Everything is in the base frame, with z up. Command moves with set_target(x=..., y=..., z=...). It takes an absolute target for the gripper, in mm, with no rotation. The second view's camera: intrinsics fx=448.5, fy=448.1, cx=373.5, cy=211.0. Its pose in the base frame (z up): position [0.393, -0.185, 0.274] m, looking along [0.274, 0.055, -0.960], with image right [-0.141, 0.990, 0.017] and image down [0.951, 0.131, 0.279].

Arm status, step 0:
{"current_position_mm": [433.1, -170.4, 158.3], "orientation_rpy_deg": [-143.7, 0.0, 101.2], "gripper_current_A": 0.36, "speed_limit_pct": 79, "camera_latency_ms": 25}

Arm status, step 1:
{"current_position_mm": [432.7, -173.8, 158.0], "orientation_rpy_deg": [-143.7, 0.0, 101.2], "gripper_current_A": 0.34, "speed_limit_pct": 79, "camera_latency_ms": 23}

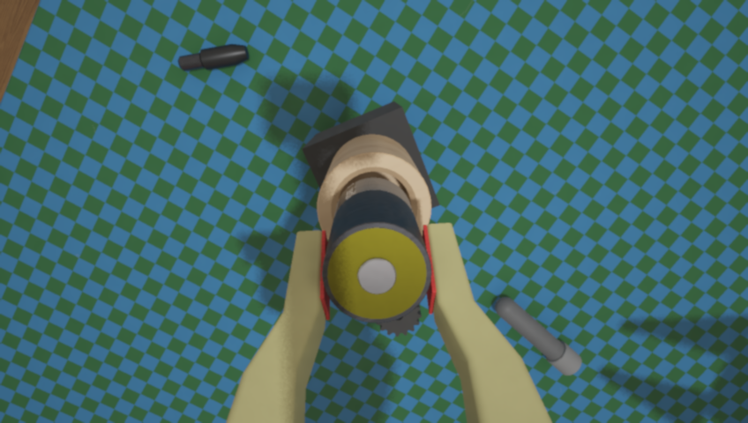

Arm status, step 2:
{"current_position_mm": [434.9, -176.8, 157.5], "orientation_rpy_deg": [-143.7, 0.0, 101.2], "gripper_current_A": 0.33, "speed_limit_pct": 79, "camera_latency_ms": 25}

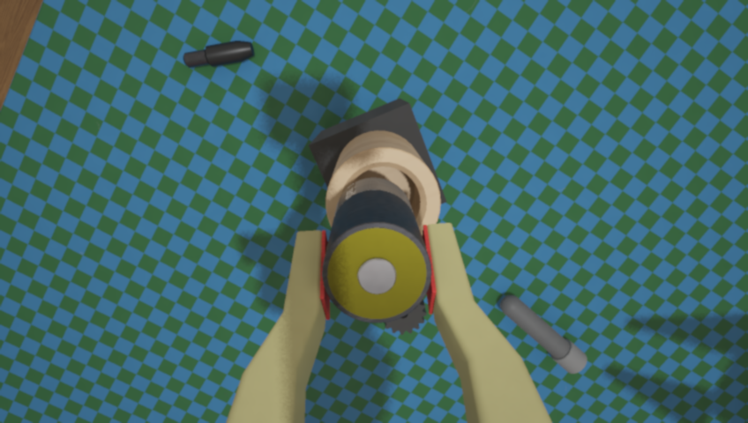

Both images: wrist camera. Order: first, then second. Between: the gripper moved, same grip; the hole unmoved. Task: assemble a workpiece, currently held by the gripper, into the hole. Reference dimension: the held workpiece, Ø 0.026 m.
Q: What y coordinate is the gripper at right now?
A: -176.8 mm
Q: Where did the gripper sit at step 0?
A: [433.1, -170.4, 158.3]
